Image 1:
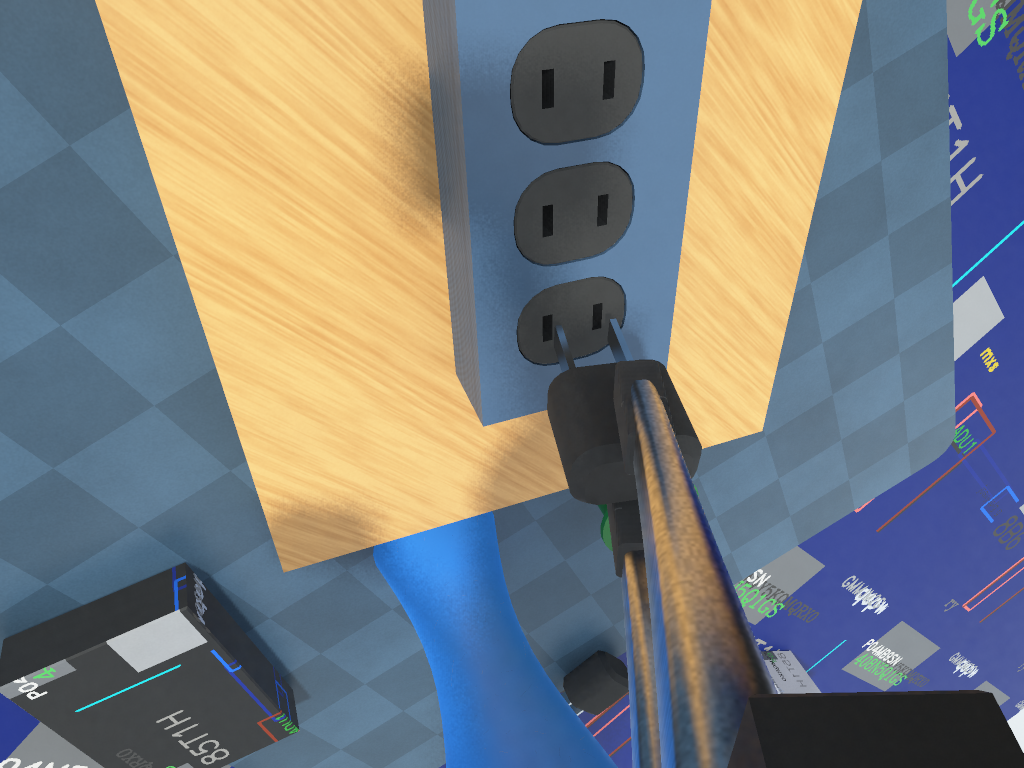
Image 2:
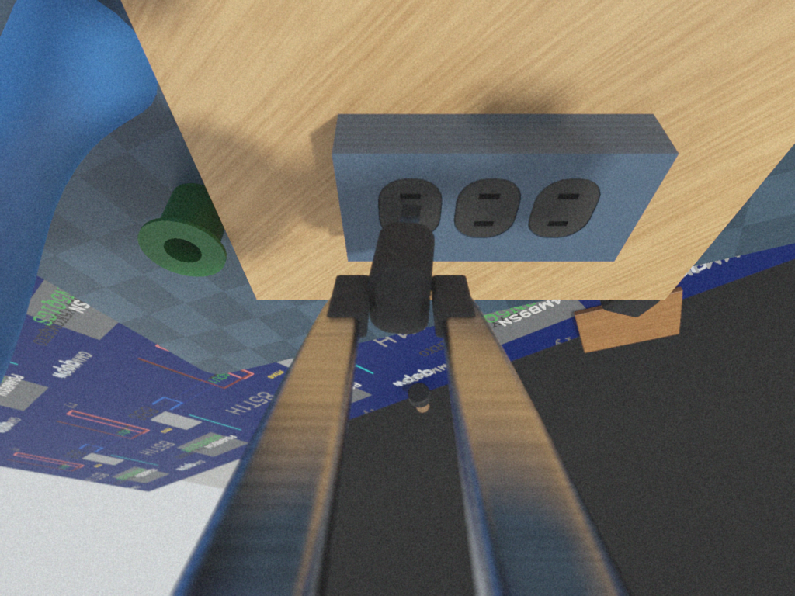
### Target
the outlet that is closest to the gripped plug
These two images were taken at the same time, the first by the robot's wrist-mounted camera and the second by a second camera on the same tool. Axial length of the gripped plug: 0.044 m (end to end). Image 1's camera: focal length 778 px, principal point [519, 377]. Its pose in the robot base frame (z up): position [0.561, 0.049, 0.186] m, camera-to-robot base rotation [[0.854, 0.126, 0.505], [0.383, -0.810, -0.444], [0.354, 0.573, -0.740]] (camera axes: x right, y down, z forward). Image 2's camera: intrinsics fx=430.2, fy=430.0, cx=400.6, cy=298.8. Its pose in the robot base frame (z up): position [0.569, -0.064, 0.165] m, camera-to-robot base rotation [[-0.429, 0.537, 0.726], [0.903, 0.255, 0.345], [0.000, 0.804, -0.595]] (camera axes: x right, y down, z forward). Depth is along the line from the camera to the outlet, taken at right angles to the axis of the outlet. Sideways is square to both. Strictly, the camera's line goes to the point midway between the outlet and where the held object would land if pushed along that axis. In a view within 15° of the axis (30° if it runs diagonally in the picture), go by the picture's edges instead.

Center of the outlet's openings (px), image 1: [572, 322]
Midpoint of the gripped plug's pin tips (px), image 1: [584, 331]
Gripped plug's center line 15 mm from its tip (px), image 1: [600, 376]
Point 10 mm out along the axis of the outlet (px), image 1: [590, 345]
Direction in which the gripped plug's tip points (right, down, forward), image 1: [-0.18, -0.68, 0.71]
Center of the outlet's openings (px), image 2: [409, 210]
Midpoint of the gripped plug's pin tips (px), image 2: [411, 221]
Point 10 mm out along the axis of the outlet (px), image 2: [410, 230]
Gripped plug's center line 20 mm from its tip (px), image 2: [406, 256]
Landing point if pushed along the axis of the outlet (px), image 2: [411, 211]
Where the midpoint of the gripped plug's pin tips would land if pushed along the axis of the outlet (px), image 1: [575, 319]
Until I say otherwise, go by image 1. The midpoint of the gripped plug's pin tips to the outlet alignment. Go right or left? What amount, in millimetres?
0.8 mm left
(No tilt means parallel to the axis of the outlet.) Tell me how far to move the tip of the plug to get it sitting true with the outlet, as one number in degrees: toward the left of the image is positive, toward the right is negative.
12°
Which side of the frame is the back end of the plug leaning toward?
Left
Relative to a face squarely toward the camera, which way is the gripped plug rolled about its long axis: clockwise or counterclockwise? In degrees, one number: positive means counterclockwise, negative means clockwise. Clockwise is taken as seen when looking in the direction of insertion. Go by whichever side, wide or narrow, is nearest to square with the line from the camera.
-19
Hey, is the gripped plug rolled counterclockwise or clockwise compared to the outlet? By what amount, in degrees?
0 deg
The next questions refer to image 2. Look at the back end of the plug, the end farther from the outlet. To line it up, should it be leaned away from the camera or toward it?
Away
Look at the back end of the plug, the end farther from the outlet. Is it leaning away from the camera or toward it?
Toward it
